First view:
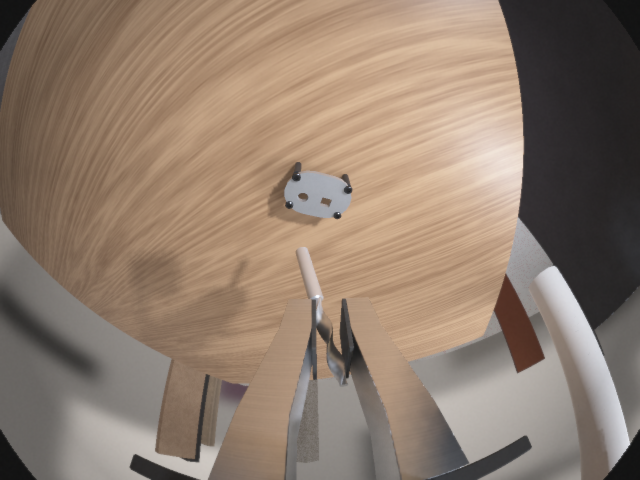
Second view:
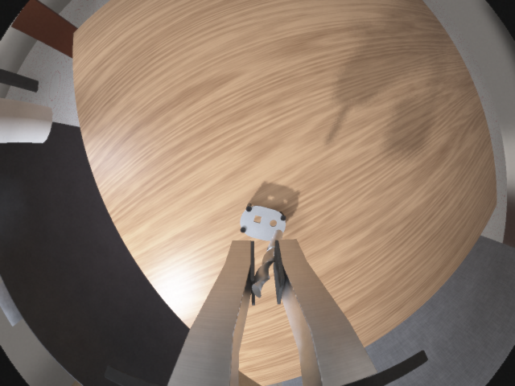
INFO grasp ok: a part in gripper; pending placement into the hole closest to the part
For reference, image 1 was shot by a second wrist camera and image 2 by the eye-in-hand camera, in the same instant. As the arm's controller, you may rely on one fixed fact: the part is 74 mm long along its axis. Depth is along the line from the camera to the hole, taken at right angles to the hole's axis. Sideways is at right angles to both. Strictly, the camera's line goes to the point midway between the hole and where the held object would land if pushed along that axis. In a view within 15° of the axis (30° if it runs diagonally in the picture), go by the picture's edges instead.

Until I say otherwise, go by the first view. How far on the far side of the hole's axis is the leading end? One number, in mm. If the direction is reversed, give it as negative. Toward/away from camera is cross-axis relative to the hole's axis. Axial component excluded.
5.1
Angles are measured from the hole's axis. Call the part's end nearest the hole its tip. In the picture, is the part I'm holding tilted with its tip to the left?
Yes
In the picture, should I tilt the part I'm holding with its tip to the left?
No
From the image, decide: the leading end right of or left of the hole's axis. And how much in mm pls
right, 1.1 mm
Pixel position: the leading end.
x=301, y=250
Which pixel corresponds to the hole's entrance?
x=302, y=197
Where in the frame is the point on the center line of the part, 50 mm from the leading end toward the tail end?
x=326, y=333
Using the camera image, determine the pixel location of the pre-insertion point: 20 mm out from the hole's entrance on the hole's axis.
x=301, y=214
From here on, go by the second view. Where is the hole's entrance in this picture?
x=273, y=223
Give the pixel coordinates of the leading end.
x=278, y=233
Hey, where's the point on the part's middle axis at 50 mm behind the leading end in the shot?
x=267, y=264
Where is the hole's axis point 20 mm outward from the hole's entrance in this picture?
x=275, y=229
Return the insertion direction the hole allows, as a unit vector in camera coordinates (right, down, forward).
[-0.02, -0.12, 0.99]
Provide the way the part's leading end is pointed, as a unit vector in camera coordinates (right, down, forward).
[0.22, -0.12, 0.97]
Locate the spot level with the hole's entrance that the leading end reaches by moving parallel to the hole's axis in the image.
x=272, y=218
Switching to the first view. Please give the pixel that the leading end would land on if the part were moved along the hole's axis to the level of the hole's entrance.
x=304, y=203
